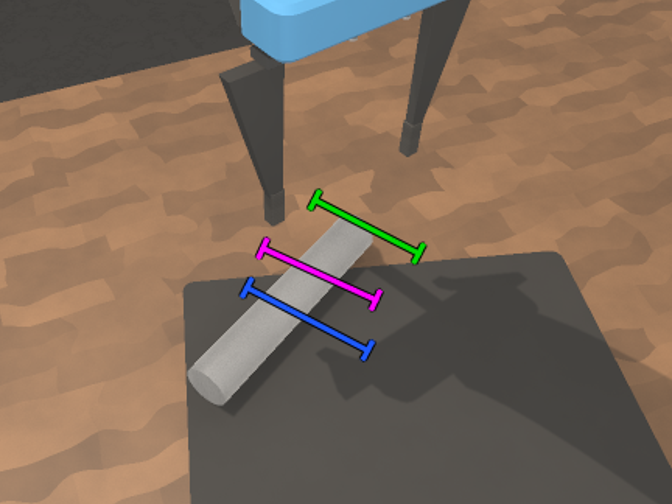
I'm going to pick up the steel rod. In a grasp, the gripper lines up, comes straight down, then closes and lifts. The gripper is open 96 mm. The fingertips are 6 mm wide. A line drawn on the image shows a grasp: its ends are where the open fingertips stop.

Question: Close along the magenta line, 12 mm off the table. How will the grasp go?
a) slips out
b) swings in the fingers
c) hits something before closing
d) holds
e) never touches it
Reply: b
